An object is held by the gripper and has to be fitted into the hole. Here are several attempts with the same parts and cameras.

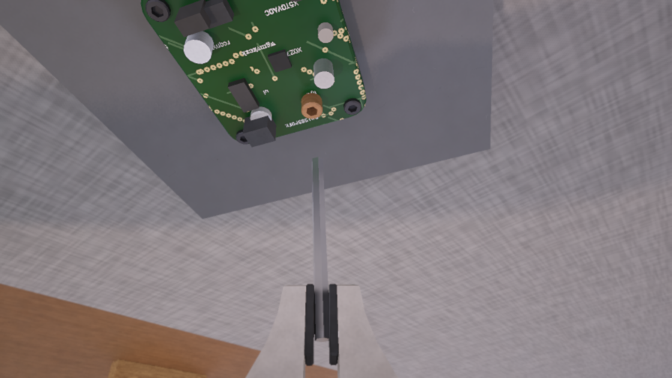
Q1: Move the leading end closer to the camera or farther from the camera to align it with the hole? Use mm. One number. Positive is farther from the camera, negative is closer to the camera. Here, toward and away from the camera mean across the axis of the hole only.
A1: -1
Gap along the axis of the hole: 22 mm

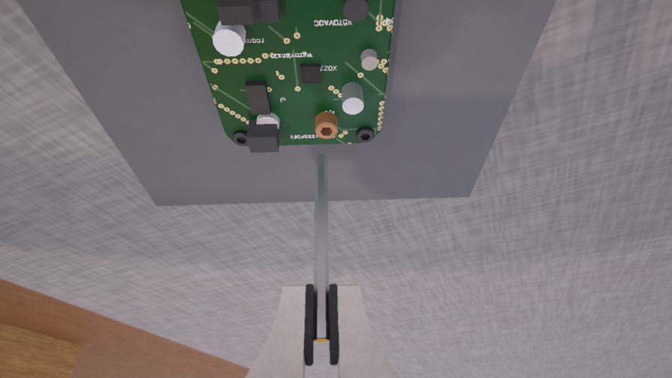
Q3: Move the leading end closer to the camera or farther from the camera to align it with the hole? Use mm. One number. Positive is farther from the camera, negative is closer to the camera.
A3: 0
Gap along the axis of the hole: 11 mm

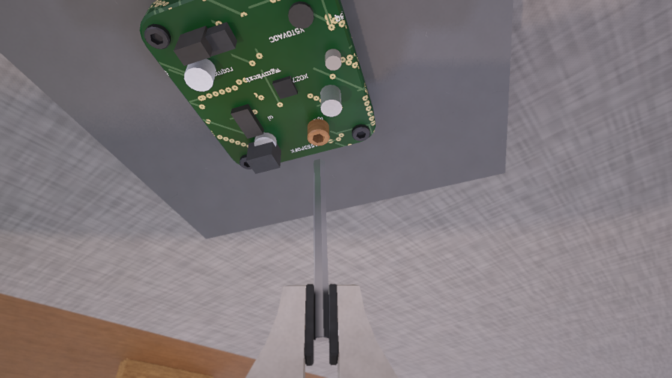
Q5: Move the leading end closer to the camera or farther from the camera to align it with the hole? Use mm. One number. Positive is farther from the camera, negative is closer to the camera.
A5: 0
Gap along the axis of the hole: 10 mm

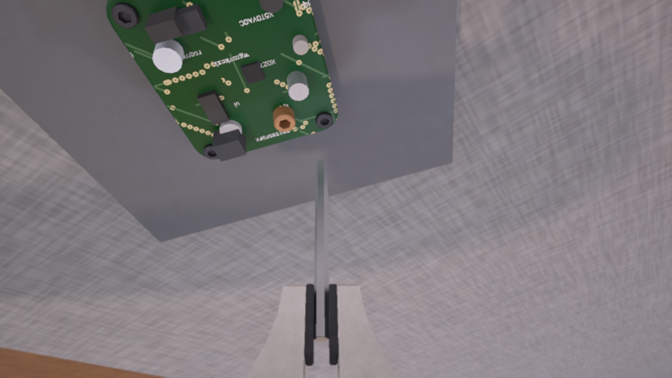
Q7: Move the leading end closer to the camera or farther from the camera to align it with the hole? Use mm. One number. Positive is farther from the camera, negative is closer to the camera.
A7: -2
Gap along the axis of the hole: 19 mm

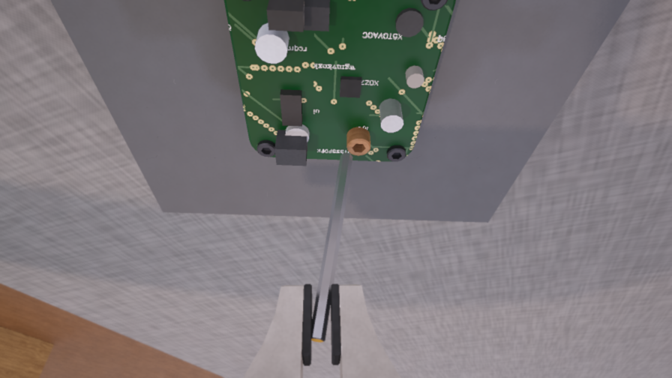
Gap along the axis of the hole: 3 mm

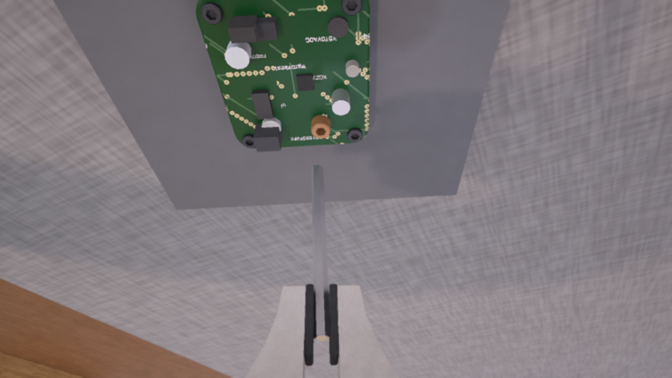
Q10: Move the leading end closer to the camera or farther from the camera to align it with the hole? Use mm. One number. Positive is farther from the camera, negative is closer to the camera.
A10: 8
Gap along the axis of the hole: 27 mm

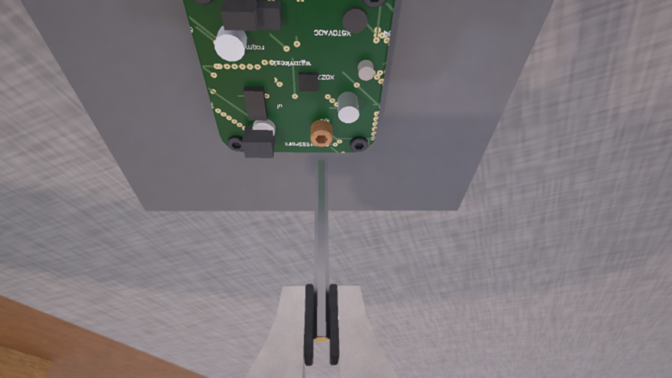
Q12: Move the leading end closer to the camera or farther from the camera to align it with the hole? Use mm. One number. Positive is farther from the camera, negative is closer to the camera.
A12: 0
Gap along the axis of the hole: 10 mm

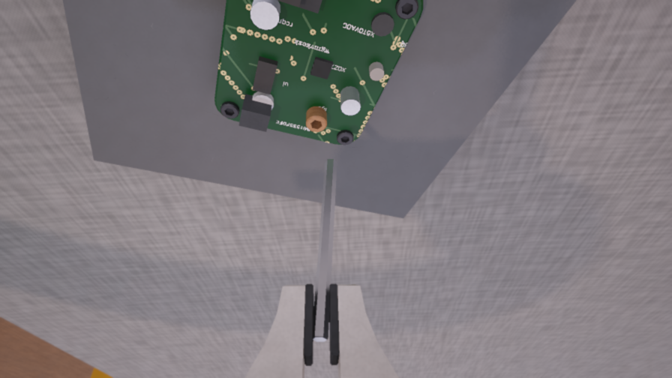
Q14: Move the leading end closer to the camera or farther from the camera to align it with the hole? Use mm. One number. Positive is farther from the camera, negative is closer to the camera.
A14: 2
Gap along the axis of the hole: 19 mm
